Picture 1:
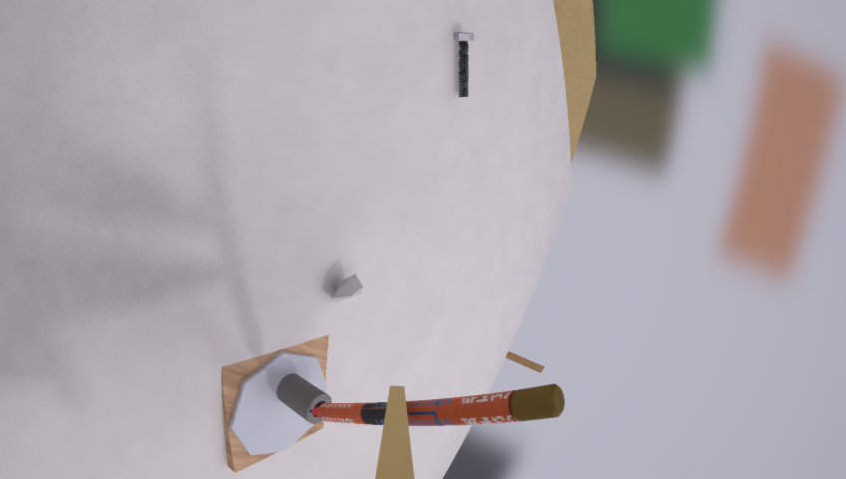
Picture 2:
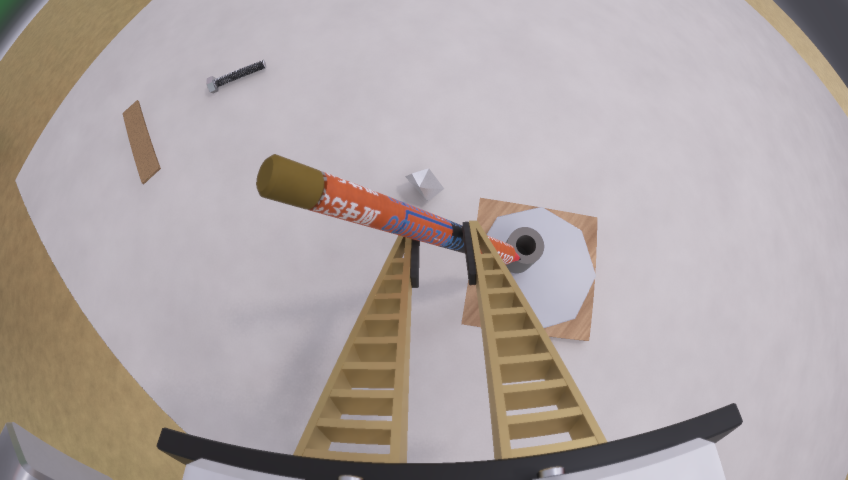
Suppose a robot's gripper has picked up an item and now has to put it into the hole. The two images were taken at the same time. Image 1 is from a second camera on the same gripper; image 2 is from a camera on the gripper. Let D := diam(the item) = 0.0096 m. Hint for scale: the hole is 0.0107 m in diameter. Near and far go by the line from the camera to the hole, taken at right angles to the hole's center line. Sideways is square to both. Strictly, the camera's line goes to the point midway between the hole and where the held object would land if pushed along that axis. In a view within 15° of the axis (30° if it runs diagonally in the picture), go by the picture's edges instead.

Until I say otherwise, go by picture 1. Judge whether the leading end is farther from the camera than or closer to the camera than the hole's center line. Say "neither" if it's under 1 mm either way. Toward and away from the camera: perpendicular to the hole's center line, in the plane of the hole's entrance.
Closer
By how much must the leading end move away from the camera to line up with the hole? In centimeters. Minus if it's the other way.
0.7
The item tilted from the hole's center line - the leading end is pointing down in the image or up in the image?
Down
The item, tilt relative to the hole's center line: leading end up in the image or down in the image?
Down
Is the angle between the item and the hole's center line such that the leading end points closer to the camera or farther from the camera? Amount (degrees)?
Farther, 31°
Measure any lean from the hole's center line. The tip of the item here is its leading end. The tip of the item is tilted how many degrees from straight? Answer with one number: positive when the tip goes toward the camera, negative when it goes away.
-31°
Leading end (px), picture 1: (309, 411)
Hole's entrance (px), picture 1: (319, 409)
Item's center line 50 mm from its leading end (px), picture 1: (365, 413)
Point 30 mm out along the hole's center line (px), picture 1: (361, 435)
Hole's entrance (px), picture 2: (526, 245)
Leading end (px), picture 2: (520, 259)
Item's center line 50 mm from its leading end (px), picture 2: (471, 242)
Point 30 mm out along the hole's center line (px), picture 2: (540, 227)
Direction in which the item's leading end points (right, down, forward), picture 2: [0.61, 0.17, 0.78]
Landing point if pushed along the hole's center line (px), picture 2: (520, 259)
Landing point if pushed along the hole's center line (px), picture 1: (309, 410)
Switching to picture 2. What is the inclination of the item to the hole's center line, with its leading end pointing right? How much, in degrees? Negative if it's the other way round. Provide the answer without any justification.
34
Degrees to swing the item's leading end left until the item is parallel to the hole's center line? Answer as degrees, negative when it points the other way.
34
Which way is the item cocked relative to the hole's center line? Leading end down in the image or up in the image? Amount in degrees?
Up, 3°
